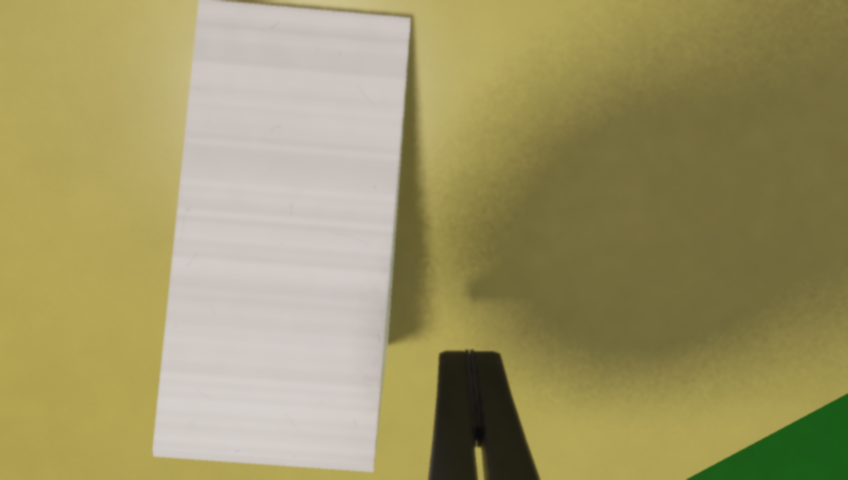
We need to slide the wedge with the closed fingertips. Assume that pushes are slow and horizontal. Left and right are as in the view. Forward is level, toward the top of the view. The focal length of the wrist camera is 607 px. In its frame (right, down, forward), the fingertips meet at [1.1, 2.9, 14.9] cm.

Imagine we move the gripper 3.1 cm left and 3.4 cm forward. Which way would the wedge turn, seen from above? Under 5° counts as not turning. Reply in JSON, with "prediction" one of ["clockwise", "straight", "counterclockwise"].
{"prediction": "counterclockwise"}

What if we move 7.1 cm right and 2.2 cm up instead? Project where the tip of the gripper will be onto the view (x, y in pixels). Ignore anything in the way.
[812, 422]

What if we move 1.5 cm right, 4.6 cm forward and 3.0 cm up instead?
[576, 237]
